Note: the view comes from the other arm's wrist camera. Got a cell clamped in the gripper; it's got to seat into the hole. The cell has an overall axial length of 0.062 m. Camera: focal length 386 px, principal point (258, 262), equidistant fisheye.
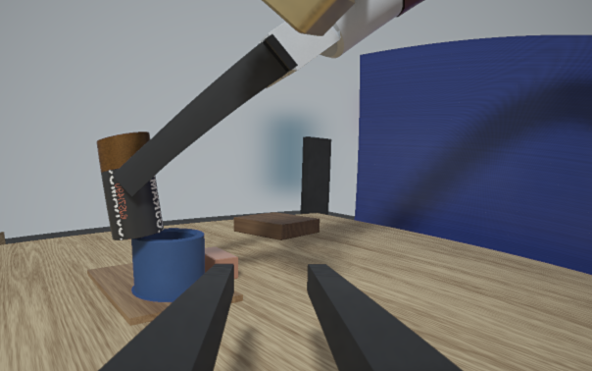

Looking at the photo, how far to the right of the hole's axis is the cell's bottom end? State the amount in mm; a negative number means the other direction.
-18.9

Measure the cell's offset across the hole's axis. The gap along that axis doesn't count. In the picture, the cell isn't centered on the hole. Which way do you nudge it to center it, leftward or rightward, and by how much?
Rightward, 18.9 mm

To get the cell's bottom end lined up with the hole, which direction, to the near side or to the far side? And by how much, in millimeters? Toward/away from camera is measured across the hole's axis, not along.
Hard to tell from this view: probably between 6.0 mm to the far side and 21.0 mm to the far side. I'd look again from closer, or from another side.

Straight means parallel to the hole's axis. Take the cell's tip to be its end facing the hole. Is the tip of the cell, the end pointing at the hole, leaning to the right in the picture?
Yes

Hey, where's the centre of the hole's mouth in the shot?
(167, 234)

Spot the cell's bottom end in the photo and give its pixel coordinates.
(138, 234)

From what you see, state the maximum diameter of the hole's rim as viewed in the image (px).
54 px

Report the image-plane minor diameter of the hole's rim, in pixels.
10 px

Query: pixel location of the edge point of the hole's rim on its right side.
(194, 233)

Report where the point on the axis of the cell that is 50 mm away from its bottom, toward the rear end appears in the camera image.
(125, 154)

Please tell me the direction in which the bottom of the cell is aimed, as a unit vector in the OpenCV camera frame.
[0.12, 0.96, 0.26]

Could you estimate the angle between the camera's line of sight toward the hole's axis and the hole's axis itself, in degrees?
79°

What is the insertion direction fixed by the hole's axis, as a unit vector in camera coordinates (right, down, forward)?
[-0.02, 0.97, 0.26]

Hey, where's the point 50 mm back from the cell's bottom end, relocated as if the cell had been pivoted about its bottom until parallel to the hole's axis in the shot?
(136, 152)

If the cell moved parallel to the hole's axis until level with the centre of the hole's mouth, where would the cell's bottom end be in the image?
(138, 237)

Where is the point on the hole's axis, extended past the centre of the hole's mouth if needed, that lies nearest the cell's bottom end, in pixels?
(167, 230)

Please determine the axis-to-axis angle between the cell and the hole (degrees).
8°
